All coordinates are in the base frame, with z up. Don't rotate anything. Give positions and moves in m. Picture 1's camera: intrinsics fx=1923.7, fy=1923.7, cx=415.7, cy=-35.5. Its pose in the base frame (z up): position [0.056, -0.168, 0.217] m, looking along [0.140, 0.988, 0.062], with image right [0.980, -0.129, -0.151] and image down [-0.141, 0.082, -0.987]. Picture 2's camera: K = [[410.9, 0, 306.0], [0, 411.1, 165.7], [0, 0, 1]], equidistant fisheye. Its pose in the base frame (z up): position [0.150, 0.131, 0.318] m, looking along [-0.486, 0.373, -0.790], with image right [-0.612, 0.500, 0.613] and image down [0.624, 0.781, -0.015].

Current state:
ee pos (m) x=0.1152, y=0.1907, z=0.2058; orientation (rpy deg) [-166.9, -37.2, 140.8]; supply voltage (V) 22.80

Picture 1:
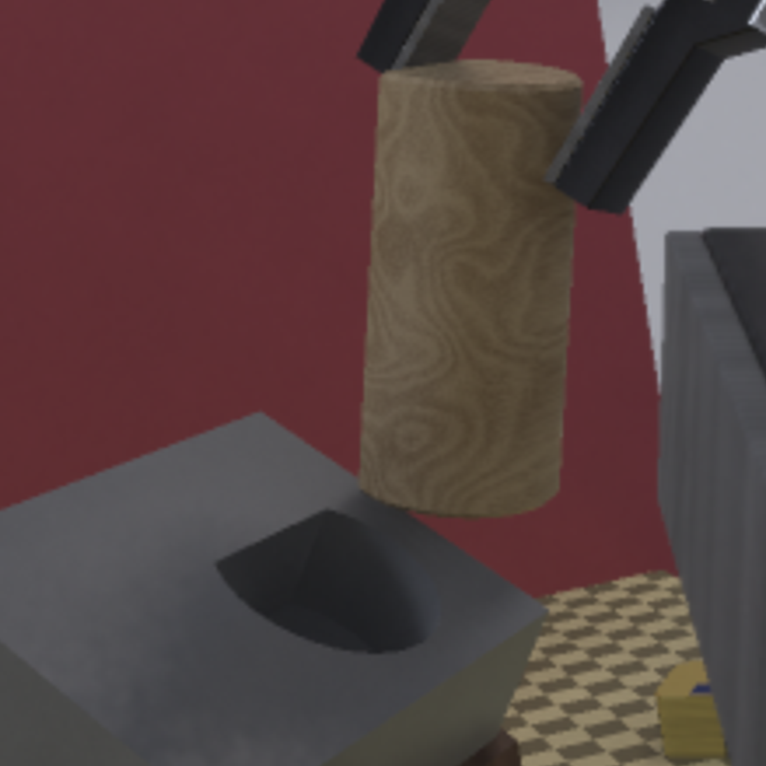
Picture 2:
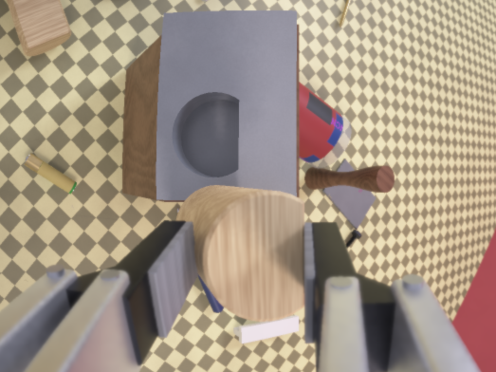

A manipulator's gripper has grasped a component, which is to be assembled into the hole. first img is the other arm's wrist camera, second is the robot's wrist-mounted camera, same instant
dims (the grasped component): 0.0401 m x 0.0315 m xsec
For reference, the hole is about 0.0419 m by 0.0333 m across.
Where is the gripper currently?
x=0.1152, y=0.1907, z=0.2058
